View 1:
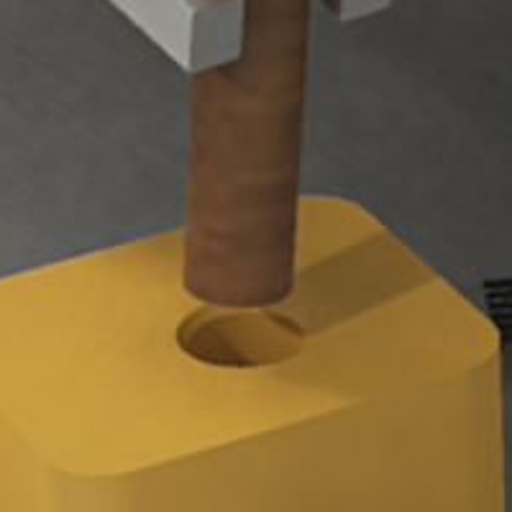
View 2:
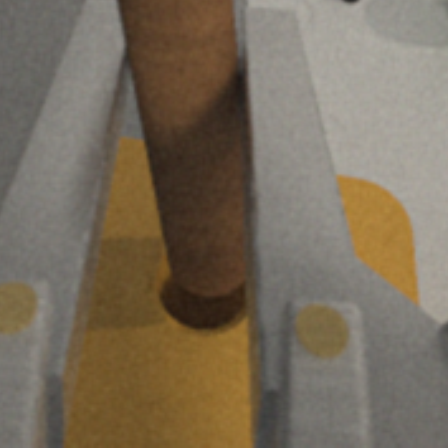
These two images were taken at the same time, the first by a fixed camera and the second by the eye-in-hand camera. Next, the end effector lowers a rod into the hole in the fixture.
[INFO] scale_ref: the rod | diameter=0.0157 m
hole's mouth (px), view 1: [246, 331]
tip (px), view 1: [237, 284]
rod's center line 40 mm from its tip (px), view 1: [251, 21]
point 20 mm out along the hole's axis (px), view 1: [238, 208]
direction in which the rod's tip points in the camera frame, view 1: [-0.04, 0.88, 0.47]
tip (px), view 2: [210, 250]
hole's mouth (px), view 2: [202, 275]
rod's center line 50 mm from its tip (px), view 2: [183, 55]
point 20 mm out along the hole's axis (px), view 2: [208, 211]
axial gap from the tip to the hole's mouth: 8.1 mm
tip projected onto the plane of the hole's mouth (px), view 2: [208, 275]
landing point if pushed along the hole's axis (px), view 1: [241, 333]
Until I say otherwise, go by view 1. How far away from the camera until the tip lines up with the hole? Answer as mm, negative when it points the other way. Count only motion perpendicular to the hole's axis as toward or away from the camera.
0.6
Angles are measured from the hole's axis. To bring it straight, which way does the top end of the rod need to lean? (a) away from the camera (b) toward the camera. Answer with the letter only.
b
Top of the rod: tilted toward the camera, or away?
Away
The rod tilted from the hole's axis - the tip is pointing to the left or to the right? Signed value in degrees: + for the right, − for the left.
-6
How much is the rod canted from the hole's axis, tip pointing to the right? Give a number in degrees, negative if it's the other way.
-6
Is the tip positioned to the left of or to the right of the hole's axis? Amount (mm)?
left, 0.8 mm
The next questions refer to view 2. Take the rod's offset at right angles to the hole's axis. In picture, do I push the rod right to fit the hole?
No
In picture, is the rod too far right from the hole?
Yes
